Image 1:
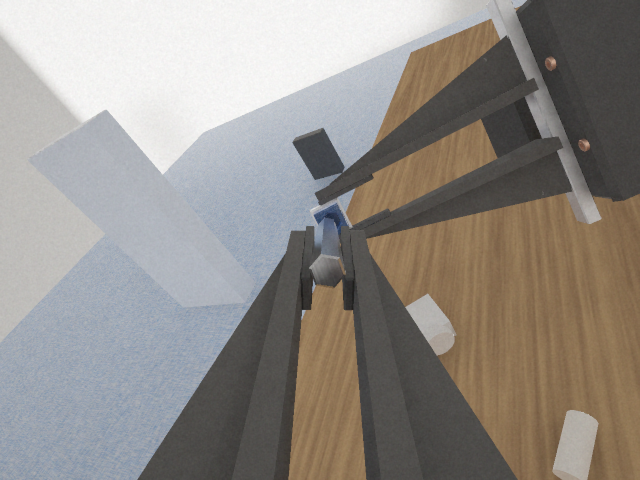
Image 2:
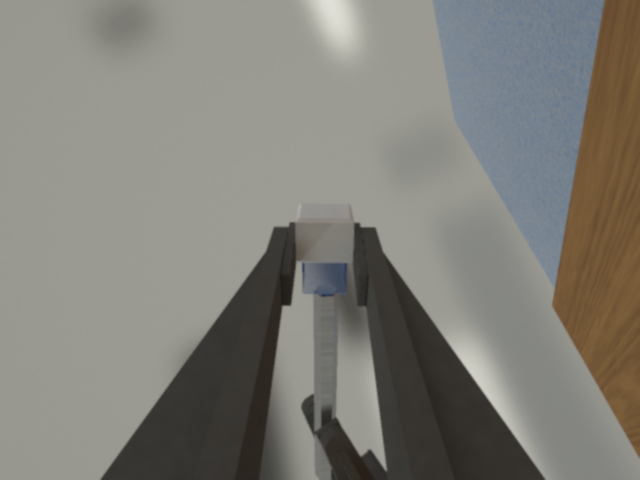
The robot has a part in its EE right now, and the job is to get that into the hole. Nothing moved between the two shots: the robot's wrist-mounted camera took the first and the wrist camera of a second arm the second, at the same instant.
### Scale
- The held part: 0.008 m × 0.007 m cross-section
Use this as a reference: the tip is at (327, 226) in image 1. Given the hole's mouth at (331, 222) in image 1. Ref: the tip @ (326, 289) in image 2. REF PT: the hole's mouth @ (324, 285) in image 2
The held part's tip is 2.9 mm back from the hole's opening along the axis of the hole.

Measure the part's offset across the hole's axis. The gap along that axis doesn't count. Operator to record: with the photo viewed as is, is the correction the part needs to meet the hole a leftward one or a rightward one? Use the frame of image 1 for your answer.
Rightward
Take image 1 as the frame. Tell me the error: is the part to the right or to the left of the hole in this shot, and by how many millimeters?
To the left, 2 millimeters
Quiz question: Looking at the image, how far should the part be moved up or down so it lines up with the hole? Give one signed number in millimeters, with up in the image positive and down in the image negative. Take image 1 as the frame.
+2 mm
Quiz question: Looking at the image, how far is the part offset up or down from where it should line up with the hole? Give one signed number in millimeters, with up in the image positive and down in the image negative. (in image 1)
-2 mm
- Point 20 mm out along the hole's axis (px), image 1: (332, 227)
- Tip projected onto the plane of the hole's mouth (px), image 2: (326, 281)
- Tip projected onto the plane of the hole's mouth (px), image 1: (327, 225)
